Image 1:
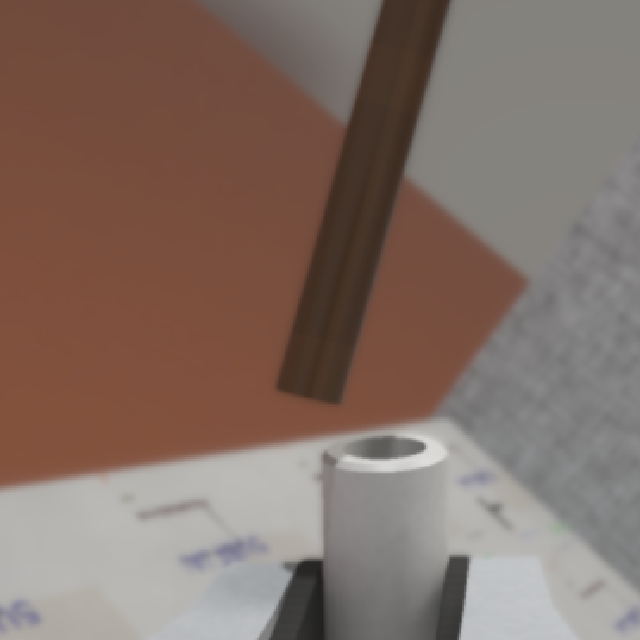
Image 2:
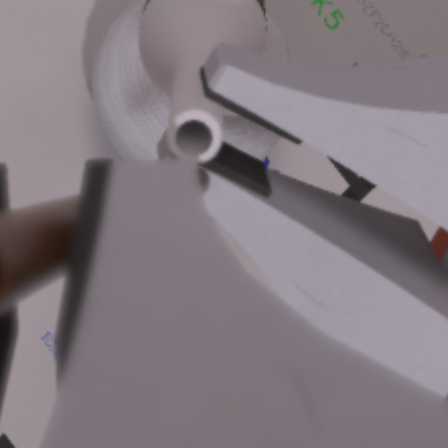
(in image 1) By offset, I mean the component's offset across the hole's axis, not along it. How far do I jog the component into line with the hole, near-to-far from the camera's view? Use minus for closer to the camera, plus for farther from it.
+2.1 mm

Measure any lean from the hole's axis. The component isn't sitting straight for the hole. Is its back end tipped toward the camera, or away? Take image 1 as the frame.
Away

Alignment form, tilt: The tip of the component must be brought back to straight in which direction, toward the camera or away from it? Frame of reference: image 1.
The tip must be brought back 9° away from the camera.

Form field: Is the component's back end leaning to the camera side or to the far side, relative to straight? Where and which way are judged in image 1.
The back end leans 9° to the far side.

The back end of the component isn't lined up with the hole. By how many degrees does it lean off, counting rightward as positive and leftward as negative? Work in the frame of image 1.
+16°

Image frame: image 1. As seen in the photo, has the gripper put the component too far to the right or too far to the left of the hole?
It has put it too far to the left.
